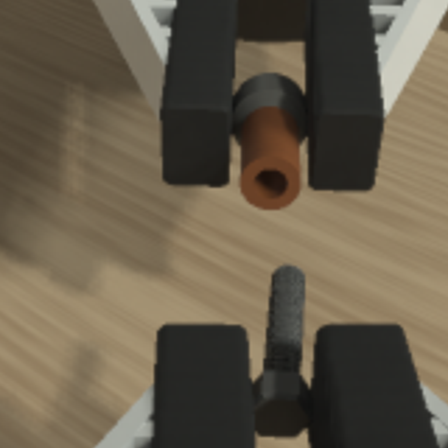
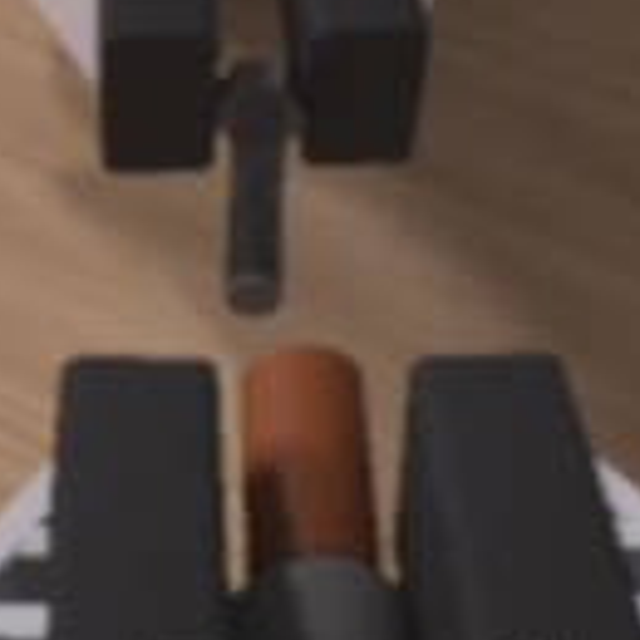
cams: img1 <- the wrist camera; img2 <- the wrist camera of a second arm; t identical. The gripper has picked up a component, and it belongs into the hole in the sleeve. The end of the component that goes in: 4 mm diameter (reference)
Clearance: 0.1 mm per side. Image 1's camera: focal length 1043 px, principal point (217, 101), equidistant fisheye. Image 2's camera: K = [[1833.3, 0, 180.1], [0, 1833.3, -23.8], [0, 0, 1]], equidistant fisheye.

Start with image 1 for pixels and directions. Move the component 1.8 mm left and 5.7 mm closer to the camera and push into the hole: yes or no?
No. Swing the component's tail end 4 deg right and 4 deg closer to the camera, pivoting on its tip. Then make that move, and push it straight in.
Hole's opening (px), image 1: (270, 184)
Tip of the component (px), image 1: (288, 277)
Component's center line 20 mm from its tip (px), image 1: (279, 400)
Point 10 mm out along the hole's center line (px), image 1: (271, 227)
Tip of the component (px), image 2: (253, 299)
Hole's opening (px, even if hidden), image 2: (301, 385)
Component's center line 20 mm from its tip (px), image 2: (258, 111)
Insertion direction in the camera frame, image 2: [0.01, 0.62, -0.79]
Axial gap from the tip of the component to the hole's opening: 11.9 mm
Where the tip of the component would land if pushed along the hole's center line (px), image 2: (259, 442)
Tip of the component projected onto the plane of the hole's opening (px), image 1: (286, 223)
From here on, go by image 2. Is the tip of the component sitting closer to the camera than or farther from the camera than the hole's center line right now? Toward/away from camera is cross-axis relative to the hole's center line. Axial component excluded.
Farther
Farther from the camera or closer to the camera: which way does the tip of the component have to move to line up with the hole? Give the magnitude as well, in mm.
Closer, 5.3 mm
